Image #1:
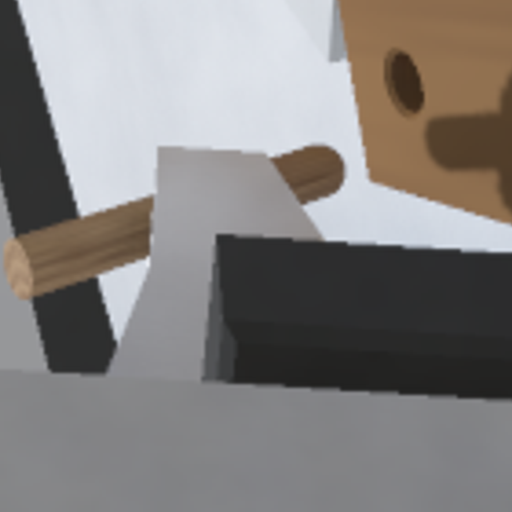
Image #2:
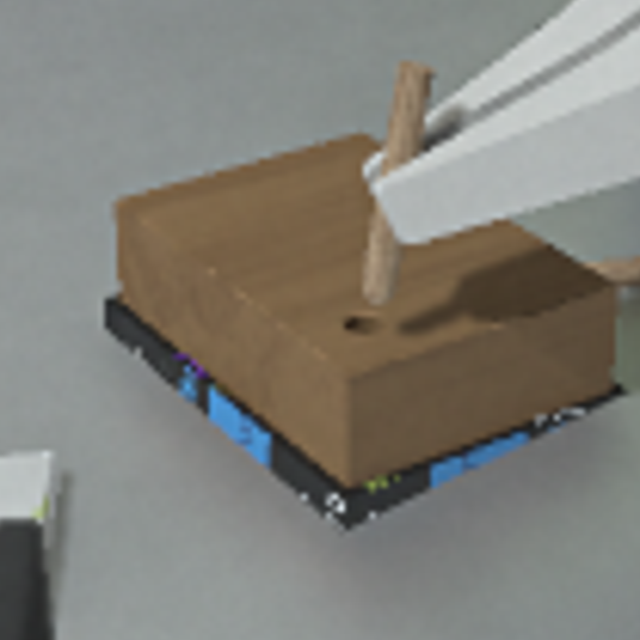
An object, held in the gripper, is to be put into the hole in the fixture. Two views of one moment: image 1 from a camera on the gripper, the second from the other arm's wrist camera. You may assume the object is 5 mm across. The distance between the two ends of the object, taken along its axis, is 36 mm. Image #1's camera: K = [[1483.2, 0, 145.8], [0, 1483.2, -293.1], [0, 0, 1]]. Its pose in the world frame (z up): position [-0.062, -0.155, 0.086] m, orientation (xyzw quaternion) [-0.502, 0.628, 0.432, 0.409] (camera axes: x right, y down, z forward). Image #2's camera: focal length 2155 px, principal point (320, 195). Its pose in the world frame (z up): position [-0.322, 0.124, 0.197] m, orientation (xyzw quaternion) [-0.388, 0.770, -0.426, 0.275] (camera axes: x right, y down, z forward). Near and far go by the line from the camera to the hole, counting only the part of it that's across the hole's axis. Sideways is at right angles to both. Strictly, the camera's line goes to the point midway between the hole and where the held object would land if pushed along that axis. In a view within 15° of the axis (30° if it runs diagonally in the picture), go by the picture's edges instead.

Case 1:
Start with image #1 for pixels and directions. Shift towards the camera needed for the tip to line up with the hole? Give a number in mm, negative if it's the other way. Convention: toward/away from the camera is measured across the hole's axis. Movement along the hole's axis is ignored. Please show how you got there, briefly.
Image #1: tip at (339, 164), hole at (403, 83)
Image #2: tip at (376, 302), hole at (365, 322)
Let g be the gap along the axis, d the offset away from image #1's camera, and s the offset downward in image #1
s ≈ 5.8 mm
In image #1 it looks 8.2 mm out along the axis: 0.87 g + 0.49 d - 0.01 s = 8.2
In image #2 it looks 2.9 mm out along the axis: 0.87 g - 0.37 d - 0.33 s = 2.9
Solving: g = 7.2 mm, d = 4.0 mm
So: 4.0

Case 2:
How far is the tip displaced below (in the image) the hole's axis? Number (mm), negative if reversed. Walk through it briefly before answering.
Tip at (339, 164), hole at (403, 83)
Gap along the axis ≈ 7.2 mm
Pushed straight in, it lands at (400, 147)
Its miss has a component of 61.1 px down in the image
Scale that way ≈ 10.51 px/mm
Offset = 61.1 / 10.51 = 5.8 mm
So: 5.8

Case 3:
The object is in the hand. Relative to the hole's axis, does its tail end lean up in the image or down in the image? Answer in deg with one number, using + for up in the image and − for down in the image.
-2

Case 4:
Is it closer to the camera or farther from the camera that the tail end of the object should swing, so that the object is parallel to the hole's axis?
farther
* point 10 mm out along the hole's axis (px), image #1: (315, 106)
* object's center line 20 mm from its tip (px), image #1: (172, 218)
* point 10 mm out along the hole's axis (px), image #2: (365, 263)
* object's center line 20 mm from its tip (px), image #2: (398, 174)
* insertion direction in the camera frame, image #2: [0.01, 0.90, 0.44]
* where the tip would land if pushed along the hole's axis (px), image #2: (376, 345)
